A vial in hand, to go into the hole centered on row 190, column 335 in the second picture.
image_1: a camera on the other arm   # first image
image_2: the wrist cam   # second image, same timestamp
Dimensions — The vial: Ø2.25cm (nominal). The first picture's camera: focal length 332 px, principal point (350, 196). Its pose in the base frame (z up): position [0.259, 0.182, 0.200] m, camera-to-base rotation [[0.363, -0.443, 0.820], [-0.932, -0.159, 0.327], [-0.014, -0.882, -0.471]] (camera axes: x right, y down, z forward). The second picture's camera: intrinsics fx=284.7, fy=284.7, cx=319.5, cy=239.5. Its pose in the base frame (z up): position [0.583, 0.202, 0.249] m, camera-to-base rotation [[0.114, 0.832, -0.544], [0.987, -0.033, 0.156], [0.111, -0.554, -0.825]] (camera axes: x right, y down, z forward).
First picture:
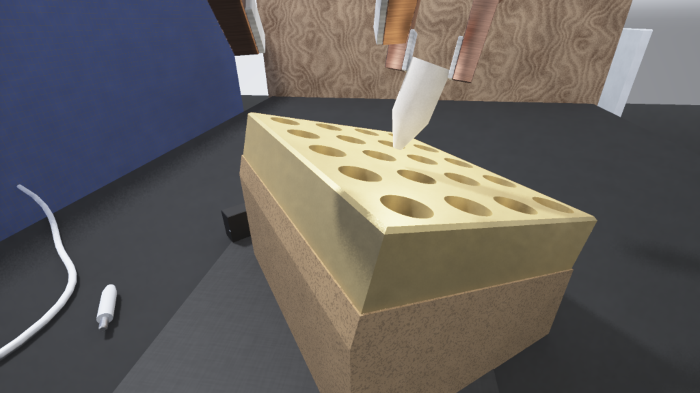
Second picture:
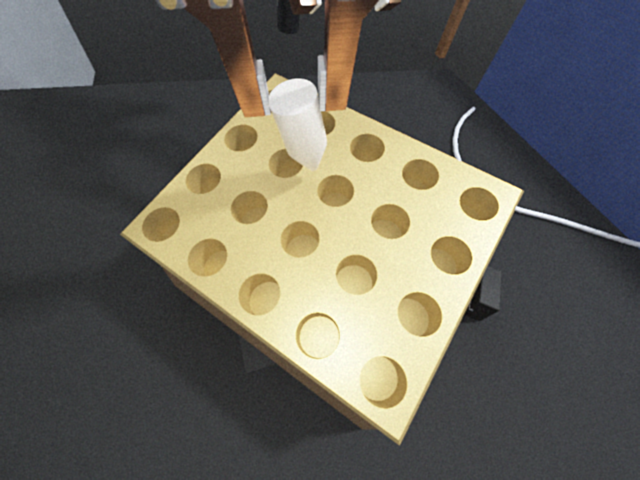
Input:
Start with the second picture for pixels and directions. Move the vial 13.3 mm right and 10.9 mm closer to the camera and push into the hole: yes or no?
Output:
No. Swing the vial's rear end 7.1 deg right and 2.6 deg closer to the camera, pivoting on its tip. Then make that move, and slide it straight in.

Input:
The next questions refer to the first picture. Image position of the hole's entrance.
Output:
(379, 155)

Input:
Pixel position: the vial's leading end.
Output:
(397, 148)

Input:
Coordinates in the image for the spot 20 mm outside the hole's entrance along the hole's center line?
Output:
(387, 126)

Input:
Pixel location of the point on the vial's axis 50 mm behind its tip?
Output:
(431, 65)

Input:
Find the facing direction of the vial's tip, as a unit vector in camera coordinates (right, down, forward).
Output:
[-0.31, 0.85, 0.42]

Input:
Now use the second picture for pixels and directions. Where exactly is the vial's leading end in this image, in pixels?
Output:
(313, 167)

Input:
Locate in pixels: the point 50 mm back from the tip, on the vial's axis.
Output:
(292, 98)

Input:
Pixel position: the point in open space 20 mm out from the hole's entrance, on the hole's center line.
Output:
(336, 172)

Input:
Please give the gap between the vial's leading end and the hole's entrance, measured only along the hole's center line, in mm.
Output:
10.2 mm

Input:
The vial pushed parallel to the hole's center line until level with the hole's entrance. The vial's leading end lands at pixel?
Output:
(314, 176)

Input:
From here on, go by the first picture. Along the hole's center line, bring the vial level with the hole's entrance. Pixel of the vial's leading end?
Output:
(393, 163)
